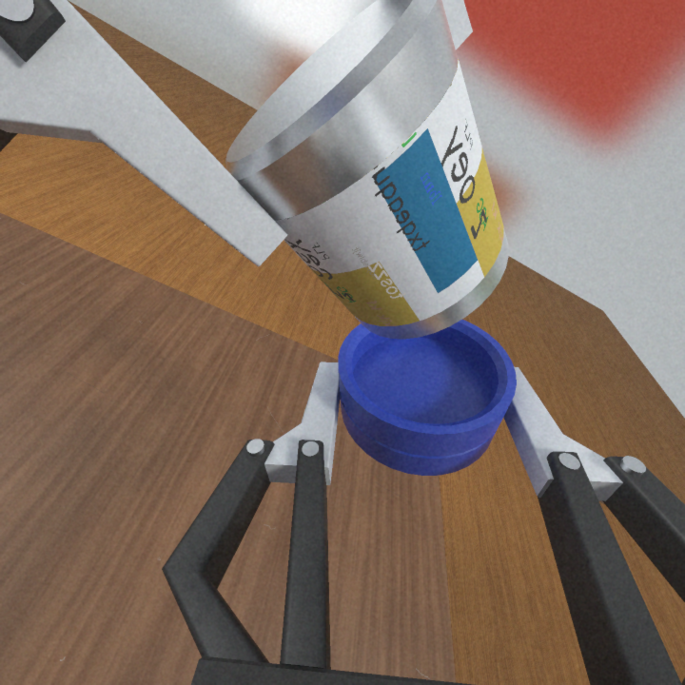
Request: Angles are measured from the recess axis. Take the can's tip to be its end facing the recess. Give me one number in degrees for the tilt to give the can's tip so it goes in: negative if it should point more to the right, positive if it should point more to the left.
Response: +27°
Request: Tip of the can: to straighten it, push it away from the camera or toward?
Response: Toward
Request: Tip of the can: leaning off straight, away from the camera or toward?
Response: Away
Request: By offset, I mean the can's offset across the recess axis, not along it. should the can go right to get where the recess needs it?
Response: yes
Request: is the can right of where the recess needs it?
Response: no
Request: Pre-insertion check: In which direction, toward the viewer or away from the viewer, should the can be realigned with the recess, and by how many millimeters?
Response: Toward the viewer, 6.9 mm
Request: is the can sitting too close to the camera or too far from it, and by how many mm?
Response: too far from the camera, 6.9 mm
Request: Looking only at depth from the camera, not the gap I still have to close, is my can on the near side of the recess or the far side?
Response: It's on the far side.
